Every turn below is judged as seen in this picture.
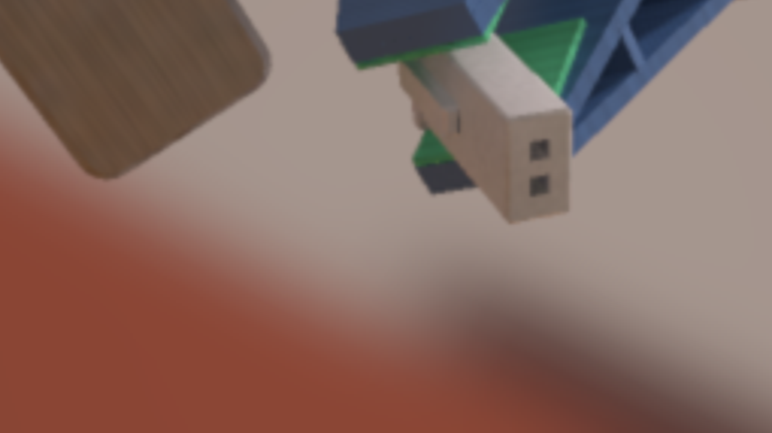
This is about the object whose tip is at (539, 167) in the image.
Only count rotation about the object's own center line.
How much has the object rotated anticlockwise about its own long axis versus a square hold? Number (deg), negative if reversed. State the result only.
-24.9
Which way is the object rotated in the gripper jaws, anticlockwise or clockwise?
clockwise
